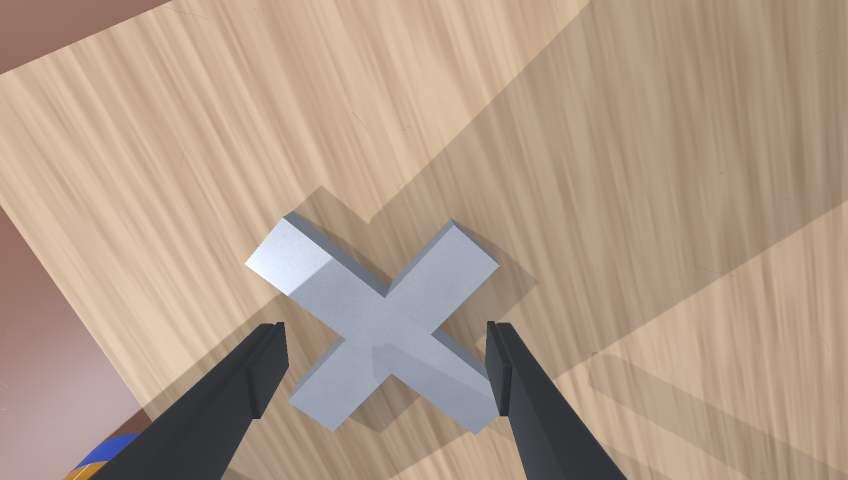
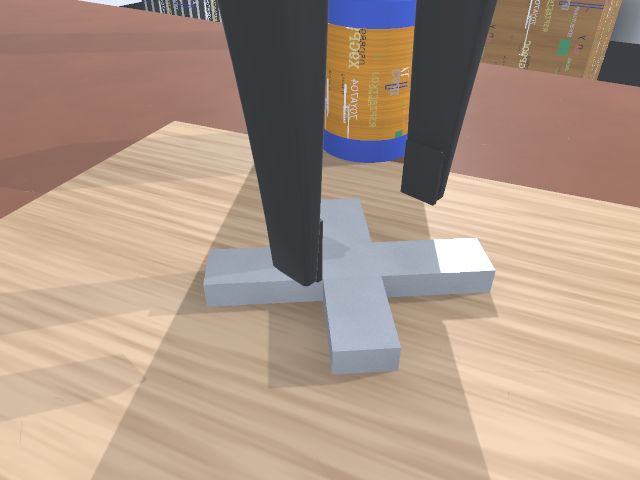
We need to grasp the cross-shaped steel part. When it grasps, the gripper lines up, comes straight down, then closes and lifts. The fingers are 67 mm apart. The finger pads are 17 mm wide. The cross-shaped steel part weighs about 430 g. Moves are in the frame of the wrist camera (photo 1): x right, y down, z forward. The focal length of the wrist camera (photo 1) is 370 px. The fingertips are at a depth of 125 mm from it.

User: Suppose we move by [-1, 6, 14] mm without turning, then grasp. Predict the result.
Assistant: The fingers miss it, and close on air.

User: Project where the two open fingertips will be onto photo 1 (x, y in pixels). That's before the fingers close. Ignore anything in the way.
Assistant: [297, 349] and [476, 348]

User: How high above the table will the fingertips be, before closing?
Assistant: 20 mm
